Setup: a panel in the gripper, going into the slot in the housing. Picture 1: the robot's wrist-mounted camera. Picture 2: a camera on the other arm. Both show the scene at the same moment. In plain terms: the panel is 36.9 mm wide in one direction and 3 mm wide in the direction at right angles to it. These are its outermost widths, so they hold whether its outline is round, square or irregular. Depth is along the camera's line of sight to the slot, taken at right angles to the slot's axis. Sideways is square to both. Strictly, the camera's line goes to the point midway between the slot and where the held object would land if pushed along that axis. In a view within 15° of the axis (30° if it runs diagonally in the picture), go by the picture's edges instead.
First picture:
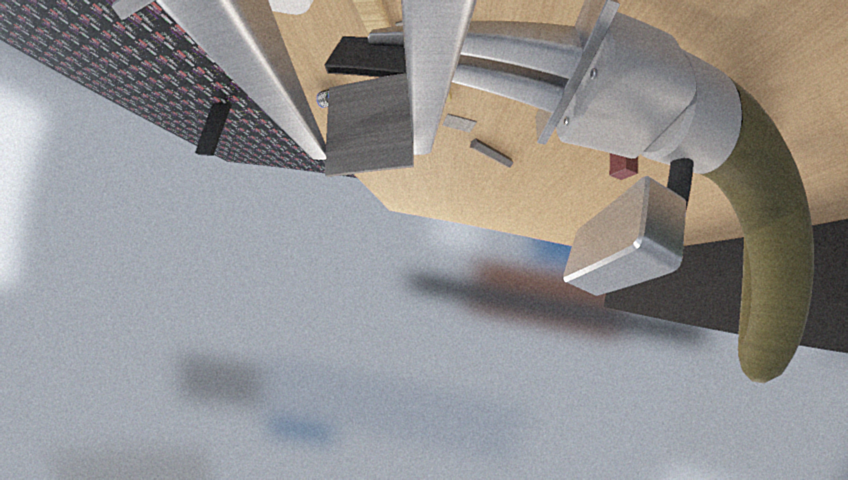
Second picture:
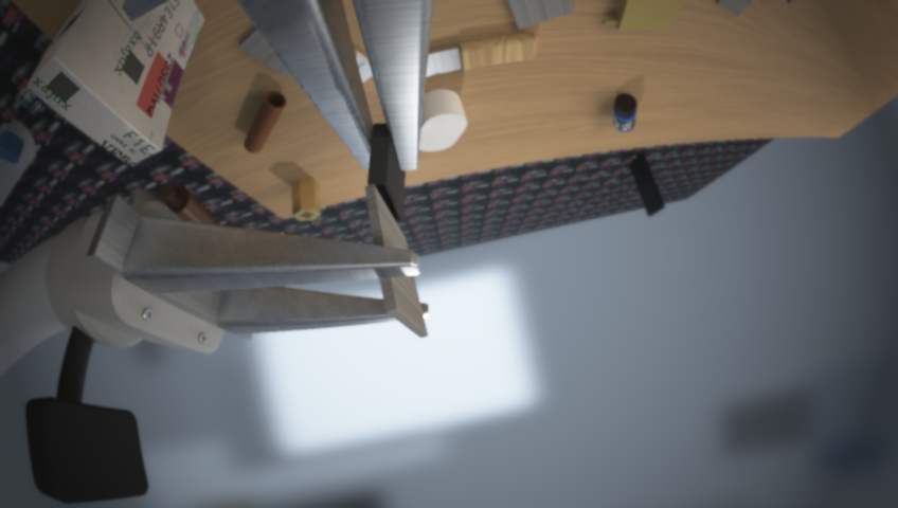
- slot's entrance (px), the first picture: (365, 72)
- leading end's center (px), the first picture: (368, 81)
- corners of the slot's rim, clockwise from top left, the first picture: (326, 66), (405, 73), (406, 79), (328, 72)
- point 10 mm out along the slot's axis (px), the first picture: (357, 87)
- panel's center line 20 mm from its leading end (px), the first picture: (368, 121)
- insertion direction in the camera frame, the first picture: [0.23, -0.93, 0.28]
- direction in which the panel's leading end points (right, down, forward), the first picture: [-0.04, -1.00, 0.05]
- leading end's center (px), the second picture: (387, 214)
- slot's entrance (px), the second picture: (388, 205)
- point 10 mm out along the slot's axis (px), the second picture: (386, 230)
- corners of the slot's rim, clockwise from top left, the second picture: (371, 185), (383, 184), (400, 220), (391, 220)
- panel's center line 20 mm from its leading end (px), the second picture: (397, 263)
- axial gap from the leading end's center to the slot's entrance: 5 mm
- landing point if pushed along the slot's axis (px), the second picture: (388, 202)
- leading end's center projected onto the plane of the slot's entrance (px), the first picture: (372, 73)
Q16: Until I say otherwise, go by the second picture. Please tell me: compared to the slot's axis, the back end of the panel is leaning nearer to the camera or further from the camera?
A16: nearer
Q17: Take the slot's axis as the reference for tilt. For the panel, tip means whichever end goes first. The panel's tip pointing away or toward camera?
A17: away
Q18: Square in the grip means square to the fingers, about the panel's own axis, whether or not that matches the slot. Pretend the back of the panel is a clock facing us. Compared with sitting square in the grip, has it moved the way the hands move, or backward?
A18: It has moved backward, 9°.
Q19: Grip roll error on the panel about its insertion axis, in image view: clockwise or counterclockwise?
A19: counterclockwise
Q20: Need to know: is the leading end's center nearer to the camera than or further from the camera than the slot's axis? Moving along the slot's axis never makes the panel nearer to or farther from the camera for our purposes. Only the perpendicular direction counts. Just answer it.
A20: nearer
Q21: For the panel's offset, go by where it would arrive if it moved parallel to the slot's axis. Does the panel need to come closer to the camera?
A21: No.
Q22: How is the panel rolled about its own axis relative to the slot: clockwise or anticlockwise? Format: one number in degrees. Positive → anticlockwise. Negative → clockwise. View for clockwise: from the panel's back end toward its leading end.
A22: 7
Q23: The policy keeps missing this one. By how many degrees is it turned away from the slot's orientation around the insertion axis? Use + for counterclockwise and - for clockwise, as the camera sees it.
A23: 7°
